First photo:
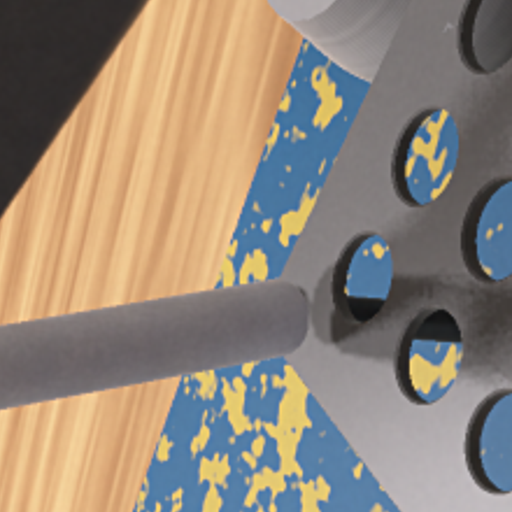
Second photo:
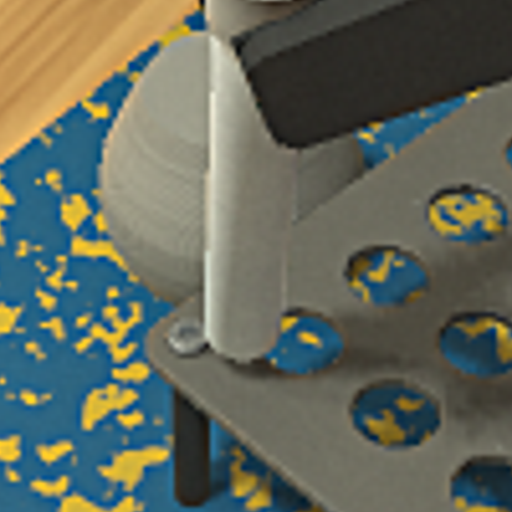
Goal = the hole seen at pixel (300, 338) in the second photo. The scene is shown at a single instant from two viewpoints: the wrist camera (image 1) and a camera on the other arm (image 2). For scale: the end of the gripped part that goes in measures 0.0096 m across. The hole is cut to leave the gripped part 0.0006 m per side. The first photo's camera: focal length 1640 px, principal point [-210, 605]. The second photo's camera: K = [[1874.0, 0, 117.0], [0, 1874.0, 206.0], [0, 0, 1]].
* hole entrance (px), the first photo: [361, 278]
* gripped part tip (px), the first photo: [285, 316]
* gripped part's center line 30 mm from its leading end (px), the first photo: [77, 353]
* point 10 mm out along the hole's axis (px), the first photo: [290, 272]
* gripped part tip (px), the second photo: [242, 329]
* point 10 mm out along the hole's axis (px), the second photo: [303, 285]
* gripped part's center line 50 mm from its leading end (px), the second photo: [258, 95]
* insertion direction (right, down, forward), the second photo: [0.04, 0.70, 0.71]
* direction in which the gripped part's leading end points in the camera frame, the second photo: [0.02, 0.53, 0.85]
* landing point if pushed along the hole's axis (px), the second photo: [241, 358]
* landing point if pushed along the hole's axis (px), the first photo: [323, 319]
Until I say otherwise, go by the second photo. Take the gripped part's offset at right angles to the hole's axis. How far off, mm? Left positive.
7.3 mm
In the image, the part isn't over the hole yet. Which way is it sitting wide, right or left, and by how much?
Left, 7.3 mm
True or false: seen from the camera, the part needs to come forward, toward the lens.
False
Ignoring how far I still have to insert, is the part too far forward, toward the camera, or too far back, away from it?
It's too far forward.
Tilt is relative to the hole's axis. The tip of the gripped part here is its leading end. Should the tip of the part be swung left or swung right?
It should be swung right.
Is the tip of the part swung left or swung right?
It's swung left.
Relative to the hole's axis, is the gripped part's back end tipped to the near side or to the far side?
near side
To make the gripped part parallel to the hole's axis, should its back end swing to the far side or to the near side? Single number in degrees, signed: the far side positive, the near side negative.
+13
